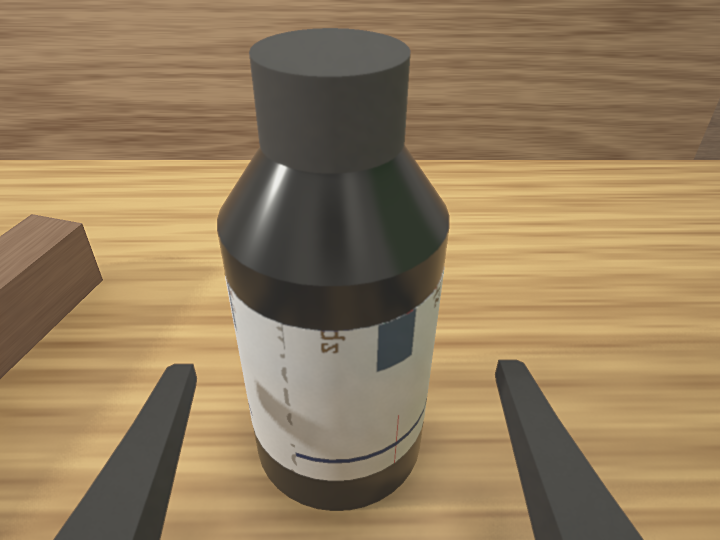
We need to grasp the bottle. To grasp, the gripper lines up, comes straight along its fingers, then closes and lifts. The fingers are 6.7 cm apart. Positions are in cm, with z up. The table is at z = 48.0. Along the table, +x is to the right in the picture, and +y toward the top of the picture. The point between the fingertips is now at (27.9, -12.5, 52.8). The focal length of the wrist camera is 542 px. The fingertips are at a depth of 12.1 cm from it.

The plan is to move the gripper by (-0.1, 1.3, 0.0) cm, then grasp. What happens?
It's held firmly, and lifts cleanly.

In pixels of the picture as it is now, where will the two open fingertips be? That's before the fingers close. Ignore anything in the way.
(204, 330) and (481, 327)

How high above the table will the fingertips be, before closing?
4.7 cm
